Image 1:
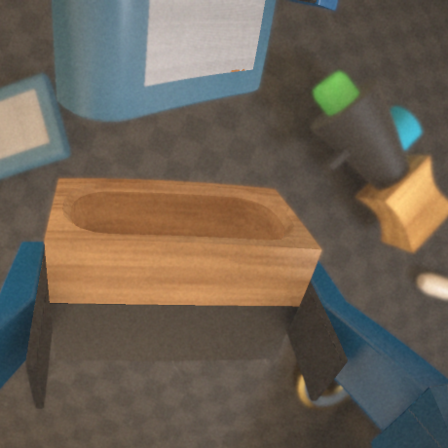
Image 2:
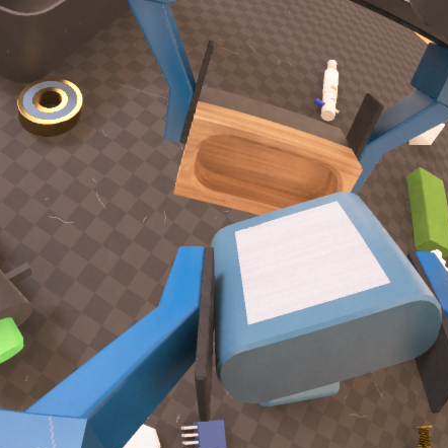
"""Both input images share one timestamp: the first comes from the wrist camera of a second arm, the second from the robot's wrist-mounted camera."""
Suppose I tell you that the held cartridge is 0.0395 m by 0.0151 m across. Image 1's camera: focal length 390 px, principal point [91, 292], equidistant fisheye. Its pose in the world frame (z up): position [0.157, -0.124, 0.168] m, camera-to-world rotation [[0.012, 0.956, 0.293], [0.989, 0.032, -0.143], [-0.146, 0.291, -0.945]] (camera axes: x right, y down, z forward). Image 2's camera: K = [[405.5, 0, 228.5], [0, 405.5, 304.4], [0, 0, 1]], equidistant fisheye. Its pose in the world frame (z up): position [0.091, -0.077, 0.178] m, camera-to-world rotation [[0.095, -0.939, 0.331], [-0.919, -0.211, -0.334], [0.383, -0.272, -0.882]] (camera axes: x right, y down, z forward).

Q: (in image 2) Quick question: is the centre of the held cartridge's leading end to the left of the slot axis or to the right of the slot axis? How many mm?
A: 3.5 mm right
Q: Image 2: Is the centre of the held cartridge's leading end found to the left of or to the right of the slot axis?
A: right
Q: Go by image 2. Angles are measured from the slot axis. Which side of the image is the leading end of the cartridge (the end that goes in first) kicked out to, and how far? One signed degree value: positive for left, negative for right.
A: 5°
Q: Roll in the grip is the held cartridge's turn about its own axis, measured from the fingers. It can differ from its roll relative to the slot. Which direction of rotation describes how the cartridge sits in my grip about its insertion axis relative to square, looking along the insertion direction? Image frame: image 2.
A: Counterclockwise
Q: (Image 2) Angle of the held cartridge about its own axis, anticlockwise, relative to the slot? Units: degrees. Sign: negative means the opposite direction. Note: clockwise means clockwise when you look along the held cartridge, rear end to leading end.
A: +35
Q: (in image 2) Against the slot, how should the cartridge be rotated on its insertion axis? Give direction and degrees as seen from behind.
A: Clockwise 35°
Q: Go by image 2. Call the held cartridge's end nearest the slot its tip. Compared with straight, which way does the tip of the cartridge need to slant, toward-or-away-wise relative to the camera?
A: Toward the camera
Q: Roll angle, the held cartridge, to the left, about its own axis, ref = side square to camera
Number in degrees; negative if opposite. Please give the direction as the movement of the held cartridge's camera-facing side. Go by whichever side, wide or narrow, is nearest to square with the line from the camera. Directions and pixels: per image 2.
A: -5
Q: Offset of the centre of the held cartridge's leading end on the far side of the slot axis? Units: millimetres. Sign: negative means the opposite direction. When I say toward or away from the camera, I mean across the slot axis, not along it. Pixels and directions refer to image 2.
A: +2.9
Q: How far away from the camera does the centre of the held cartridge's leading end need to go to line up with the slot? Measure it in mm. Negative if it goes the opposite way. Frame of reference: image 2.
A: -2.9
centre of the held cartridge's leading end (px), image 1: [169, 88]
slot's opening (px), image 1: [182, 207]
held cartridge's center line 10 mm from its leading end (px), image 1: [174, 32]
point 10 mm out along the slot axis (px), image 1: [188, 158]
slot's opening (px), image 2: [267, 179]
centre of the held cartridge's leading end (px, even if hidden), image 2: [290, 233]
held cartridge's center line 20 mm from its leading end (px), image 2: [307, 279]
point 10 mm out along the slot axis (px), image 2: [270, 198]
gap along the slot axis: 22.5 mm
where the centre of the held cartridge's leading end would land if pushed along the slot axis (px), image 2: [281, 186]
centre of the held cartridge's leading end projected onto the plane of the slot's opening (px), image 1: [158, 204]
